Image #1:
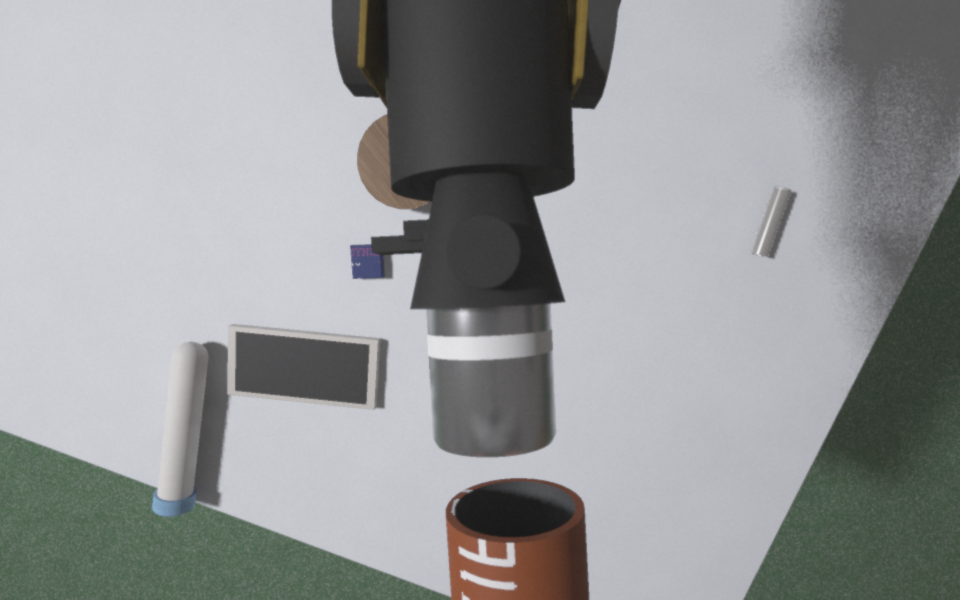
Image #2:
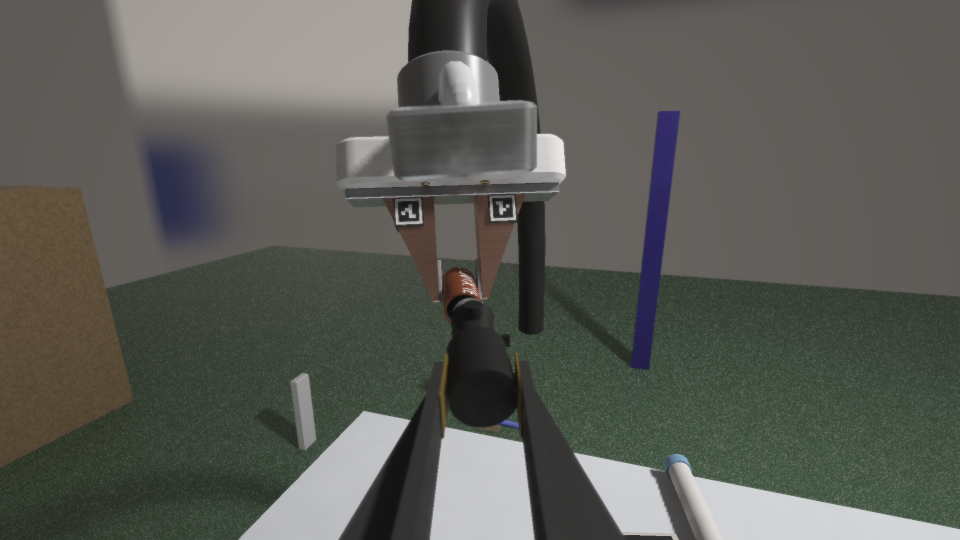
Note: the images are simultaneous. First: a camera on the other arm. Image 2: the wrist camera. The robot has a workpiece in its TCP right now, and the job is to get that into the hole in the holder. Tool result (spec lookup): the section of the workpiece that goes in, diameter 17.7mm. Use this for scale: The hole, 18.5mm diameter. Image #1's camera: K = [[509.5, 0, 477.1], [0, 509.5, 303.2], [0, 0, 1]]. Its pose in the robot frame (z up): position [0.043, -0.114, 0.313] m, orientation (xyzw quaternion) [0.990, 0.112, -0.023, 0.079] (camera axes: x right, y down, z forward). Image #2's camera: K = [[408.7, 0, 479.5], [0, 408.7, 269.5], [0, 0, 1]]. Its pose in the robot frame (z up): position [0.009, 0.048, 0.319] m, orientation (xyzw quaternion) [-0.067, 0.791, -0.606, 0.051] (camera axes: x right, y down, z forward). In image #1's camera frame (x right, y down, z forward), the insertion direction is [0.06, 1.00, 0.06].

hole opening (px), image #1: [514, 506]
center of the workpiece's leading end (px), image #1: [494, 438]
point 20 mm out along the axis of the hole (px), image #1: [506, 377]
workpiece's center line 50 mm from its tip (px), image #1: [478, 87]
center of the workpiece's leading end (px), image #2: [469, 312]
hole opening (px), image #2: [463, 310]
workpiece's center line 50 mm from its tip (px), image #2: [479, 372]
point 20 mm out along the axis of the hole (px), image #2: [466, 328]
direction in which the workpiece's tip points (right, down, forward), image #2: [-0.11, -0.38, 0.92]
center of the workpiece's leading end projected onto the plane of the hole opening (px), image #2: [467, 303]
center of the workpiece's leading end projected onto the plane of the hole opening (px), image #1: [499, 520]
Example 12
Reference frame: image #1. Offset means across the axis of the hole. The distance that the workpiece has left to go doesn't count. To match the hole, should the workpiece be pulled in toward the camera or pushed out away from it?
Pushed out
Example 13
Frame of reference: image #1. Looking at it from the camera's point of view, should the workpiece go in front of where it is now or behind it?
behind
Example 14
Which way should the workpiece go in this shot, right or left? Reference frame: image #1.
It should go right.
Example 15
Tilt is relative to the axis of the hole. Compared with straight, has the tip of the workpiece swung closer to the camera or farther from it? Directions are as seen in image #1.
closer
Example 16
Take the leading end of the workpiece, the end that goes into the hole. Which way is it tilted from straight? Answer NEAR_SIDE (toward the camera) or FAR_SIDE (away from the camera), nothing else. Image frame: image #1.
NEAR_SIDE
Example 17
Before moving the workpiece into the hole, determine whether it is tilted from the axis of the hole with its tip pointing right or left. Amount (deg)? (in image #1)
left, 0.8°
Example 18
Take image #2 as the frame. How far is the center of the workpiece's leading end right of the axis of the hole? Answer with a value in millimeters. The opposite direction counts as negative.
2.9
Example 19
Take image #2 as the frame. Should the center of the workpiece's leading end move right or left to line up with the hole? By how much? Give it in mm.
left, 2.9 mm
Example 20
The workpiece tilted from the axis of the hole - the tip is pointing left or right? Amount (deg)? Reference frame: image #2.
right, 1.1°
